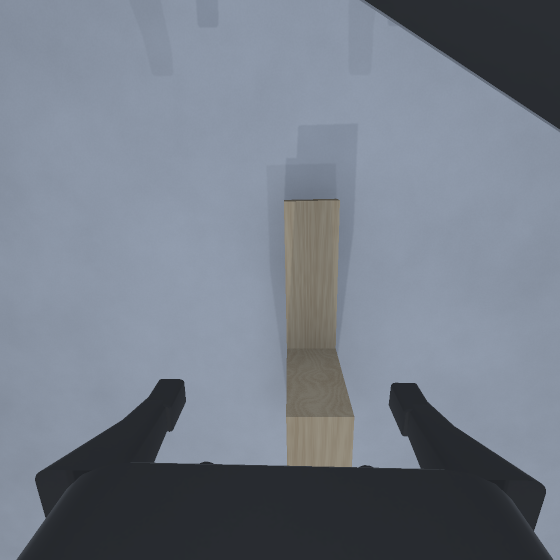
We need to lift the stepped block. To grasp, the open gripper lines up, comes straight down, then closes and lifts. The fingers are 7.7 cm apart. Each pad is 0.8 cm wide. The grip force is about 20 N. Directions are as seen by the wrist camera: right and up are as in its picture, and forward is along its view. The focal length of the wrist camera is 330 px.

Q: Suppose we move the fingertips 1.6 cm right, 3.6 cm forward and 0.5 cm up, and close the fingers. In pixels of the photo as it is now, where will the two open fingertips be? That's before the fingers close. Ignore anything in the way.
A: (238, 356) and (397, 358)

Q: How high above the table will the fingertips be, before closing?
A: 5.1 cm

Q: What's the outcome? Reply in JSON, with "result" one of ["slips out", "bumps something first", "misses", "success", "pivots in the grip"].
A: {"result": "misses"}

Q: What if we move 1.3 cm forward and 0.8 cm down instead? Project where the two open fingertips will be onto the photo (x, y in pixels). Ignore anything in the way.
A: (194, 399) and (379, 402)

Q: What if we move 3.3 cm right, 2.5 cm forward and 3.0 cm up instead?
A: (274, 307) and (444, 309)
